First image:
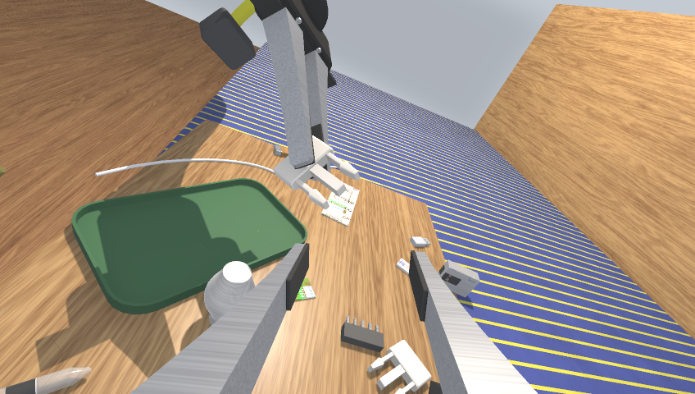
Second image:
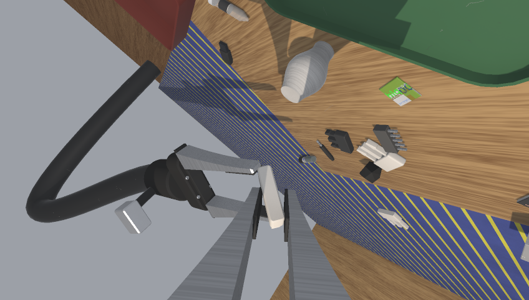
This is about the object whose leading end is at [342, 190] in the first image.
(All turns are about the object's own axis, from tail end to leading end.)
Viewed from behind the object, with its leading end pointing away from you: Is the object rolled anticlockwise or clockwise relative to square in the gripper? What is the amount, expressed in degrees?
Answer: Anticlockwise, 18°

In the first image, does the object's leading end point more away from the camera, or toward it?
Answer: Toward

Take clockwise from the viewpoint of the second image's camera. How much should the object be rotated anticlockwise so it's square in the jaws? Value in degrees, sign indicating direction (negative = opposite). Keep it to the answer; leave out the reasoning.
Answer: -18

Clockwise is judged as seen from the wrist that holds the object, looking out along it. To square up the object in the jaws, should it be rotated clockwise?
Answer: Yes

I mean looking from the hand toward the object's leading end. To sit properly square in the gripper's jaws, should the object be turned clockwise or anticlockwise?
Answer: Clockwise
